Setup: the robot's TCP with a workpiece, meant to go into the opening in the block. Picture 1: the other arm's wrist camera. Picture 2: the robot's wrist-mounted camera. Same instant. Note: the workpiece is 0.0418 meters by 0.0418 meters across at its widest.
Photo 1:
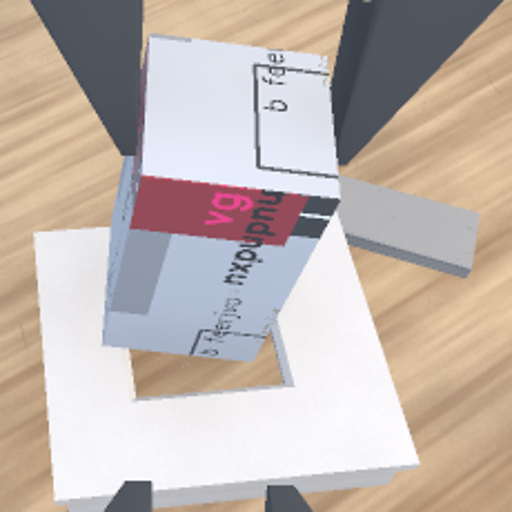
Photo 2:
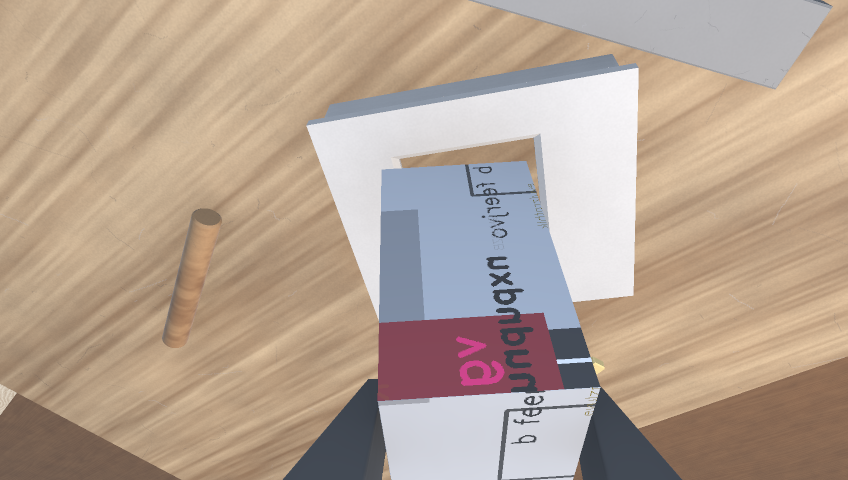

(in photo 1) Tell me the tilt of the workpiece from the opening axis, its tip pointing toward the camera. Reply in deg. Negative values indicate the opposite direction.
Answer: -3
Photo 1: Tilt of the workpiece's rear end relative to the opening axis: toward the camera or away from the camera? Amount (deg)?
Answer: Toward, 3 degrees
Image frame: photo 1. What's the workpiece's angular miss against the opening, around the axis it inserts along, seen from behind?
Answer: 10 degrees clockwise
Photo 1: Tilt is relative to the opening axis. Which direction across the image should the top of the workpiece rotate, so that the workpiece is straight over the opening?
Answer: Left
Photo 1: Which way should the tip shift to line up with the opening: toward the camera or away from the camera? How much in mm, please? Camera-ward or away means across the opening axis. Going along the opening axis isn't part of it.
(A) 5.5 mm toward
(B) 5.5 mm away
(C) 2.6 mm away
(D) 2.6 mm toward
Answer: D
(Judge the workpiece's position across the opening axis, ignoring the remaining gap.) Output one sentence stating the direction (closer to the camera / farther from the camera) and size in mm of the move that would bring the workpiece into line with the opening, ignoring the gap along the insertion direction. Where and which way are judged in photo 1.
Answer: Move it 2.6 mm closer to the camera.
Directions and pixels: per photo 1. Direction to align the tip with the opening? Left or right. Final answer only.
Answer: Right
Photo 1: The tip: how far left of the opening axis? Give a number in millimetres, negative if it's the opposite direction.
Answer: 7.2
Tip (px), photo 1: (179, 288)
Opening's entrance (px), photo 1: (199, 323)
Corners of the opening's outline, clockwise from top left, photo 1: (118, 270), (255, 259), (286, 381), (136, 394)
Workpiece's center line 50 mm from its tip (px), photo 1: (215, 184)
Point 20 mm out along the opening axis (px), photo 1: (205, 285)
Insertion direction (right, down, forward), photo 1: [-0.02, 0.60, 0.80]
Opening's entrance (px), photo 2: (475, 206)
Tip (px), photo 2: (454, 220)
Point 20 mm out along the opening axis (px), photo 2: (476, 244)
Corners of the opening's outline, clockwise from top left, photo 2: (398, 161), (534, 140), (545, 247), (426, 262)
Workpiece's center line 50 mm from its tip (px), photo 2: (471, 349)
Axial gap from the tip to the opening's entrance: 12.5 mm
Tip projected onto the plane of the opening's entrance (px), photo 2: (454, 198)
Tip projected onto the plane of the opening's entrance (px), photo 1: (175, 312)
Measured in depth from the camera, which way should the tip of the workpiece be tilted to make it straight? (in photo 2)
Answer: Away from the camera
